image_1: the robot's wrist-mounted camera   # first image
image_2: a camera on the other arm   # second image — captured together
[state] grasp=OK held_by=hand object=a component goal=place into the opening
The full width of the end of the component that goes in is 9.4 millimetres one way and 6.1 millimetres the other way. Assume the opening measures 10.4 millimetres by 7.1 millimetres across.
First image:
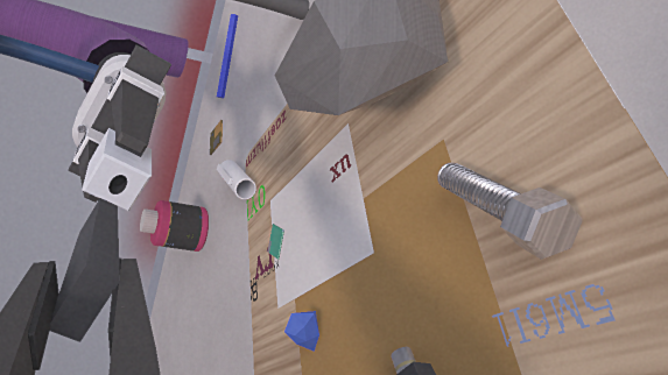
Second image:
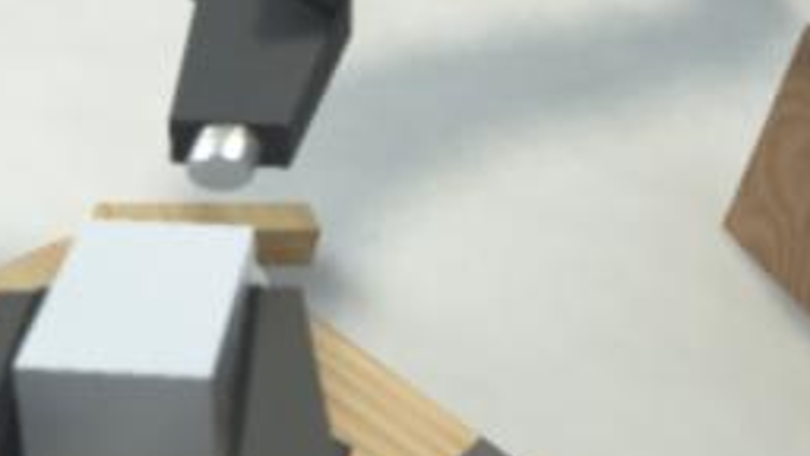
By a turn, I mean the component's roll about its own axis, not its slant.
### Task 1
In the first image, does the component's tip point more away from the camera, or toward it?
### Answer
Away

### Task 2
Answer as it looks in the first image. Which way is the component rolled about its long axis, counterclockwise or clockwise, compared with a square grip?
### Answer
Clockwise
